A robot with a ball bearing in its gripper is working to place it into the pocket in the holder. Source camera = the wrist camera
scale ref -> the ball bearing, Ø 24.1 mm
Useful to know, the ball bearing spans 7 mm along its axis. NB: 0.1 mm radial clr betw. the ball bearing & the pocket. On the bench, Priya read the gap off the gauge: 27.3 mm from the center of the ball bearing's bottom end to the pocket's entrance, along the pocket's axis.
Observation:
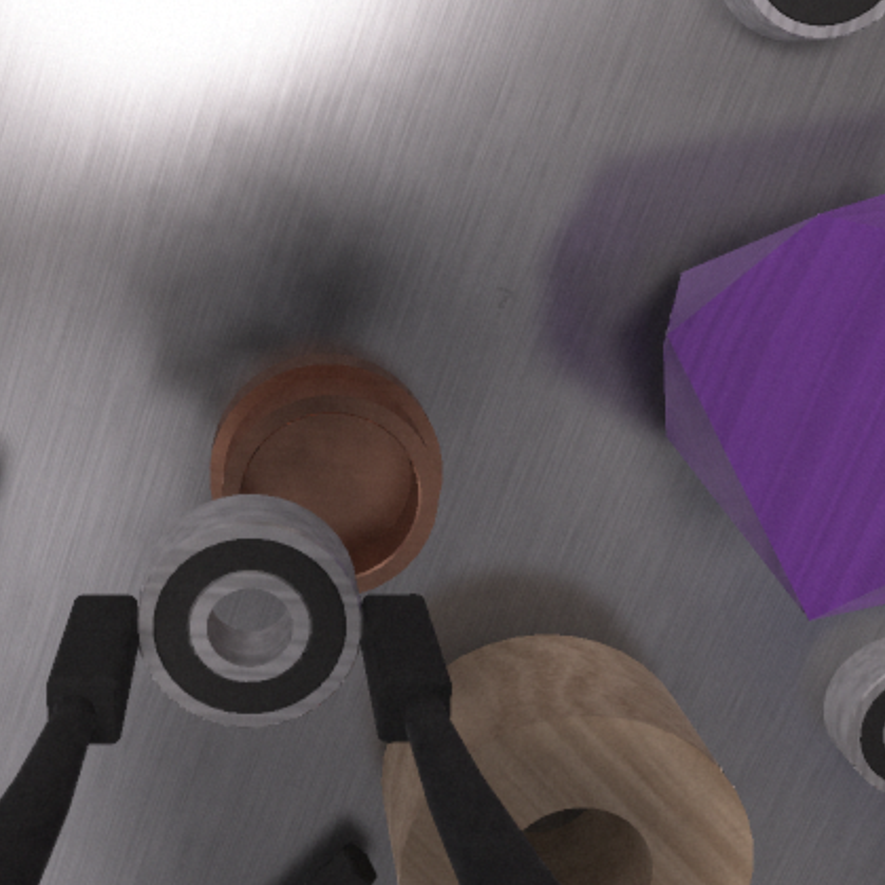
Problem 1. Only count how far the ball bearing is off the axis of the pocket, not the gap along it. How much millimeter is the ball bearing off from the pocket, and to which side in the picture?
11 mm to the left
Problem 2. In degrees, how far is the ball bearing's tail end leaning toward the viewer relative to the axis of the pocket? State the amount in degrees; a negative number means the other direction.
0
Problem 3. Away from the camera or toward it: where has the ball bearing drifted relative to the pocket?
Toward it
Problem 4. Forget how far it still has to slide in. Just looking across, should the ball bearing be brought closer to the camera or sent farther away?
farther away
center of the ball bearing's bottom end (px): (249, 594)
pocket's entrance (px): (330, 498)
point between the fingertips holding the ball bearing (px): (249, 622)
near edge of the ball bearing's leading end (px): (239, 494)
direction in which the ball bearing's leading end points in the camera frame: [-0.02, -0.22, 0.97]
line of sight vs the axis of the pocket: 23°
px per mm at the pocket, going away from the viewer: 6.8
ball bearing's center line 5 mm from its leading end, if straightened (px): (249, 616)
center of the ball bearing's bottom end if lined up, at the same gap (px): (347, 594)
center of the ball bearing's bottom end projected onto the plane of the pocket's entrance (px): (250, 498)
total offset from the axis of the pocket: 11 mm
